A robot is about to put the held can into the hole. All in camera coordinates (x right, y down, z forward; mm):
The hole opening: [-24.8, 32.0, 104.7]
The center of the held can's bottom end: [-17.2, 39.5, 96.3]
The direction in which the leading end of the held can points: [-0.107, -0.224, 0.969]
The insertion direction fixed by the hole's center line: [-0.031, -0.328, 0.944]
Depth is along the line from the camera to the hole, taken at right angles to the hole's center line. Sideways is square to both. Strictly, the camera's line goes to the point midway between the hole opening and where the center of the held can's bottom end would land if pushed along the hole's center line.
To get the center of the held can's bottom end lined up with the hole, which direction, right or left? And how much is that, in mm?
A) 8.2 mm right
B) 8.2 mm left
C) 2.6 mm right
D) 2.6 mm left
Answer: B

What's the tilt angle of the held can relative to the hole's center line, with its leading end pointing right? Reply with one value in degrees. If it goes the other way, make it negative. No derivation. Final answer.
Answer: -2.6

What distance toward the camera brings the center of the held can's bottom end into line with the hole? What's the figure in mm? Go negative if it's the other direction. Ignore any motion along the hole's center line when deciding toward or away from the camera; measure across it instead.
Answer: 2.3

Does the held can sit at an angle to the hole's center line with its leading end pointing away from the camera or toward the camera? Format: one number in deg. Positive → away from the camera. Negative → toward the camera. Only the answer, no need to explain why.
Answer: 7.0
